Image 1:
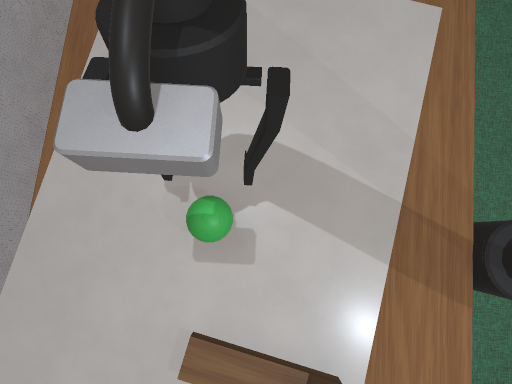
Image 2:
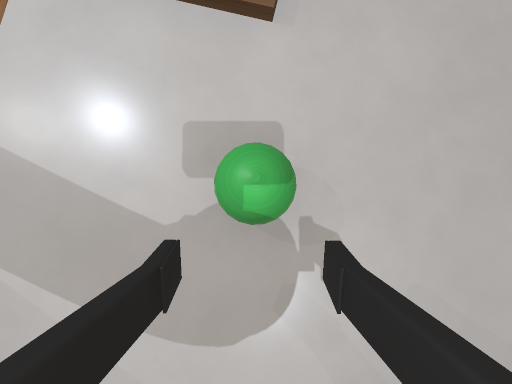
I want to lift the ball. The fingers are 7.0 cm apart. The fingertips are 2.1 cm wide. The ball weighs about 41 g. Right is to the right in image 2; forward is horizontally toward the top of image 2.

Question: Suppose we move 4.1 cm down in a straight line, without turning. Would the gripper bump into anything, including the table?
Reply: No.
